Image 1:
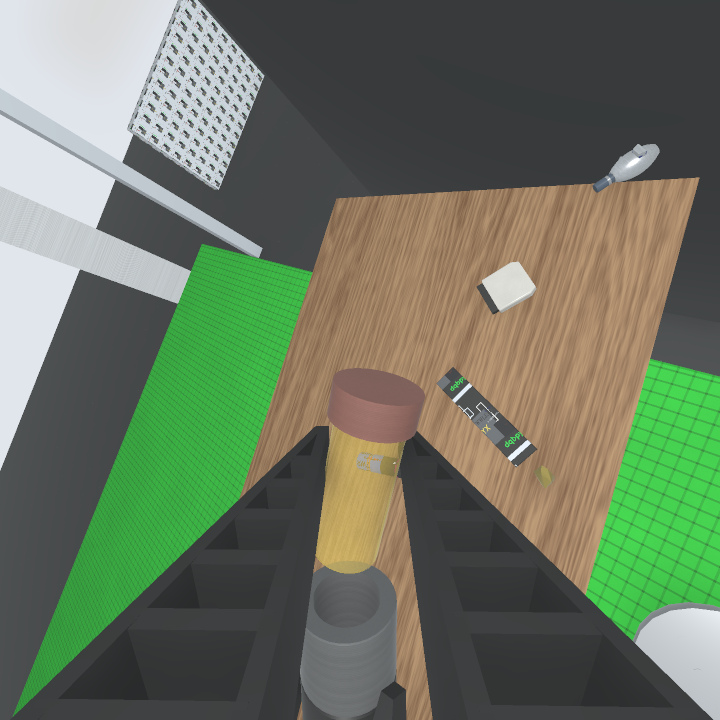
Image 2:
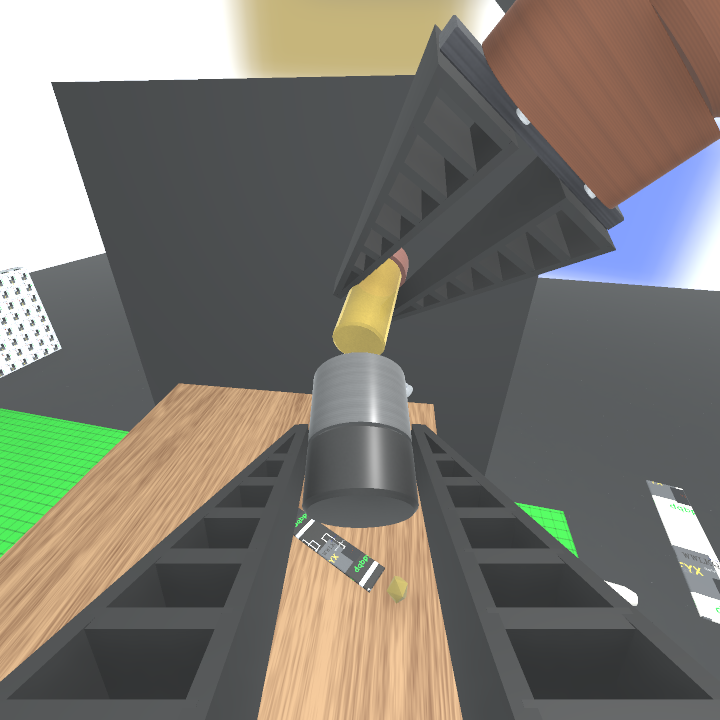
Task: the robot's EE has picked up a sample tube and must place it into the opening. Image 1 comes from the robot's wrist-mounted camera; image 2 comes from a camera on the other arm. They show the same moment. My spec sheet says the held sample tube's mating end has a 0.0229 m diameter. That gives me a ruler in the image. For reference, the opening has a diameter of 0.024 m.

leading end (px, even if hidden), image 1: (344, 546)
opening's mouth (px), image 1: (346, 596)
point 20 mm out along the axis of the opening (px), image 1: (345, 546)
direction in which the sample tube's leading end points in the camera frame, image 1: [-0.18, 0.94, 0.29]
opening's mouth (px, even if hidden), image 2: (359, 381)
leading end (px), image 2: (358, 343)
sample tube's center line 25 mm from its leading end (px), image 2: (369, 305)
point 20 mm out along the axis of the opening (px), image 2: (359, 342)
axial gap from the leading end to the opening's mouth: 19.7 mm
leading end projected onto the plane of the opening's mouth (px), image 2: (358, 381)
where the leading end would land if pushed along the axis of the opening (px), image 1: (345, 596)
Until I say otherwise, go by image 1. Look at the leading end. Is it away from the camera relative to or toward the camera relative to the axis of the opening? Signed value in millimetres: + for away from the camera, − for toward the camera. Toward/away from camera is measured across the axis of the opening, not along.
0.3
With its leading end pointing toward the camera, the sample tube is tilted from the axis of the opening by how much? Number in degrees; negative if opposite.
-7
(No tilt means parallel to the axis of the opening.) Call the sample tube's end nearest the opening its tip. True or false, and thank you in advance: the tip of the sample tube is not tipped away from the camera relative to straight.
False
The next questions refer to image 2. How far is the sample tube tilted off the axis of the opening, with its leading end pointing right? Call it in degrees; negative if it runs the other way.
-13
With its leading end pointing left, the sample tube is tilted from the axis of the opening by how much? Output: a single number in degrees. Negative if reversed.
13
